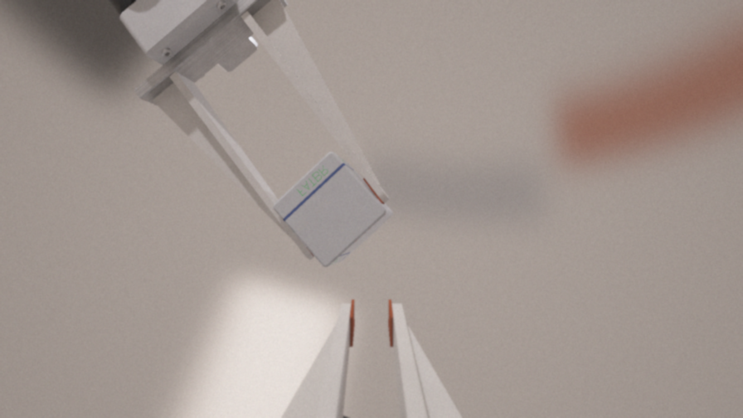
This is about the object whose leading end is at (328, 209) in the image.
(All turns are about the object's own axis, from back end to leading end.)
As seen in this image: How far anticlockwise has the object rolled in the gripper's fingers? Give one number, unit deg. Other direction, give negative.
4.9
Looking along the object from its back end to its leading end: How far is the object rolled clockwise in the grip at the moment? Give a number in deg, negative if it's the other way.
4.9
